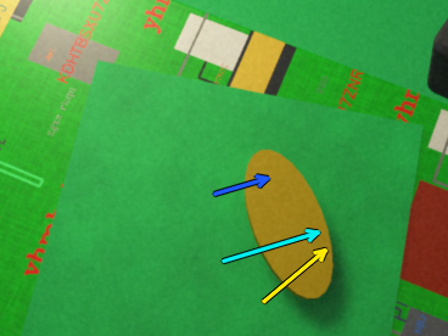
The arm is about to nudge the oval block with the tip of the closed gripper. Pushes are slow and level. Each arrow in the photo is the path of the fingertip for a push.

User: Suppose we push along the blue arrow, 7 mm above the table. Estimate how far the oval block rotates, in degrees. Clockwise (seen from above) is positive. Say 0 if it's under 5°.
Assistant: 19
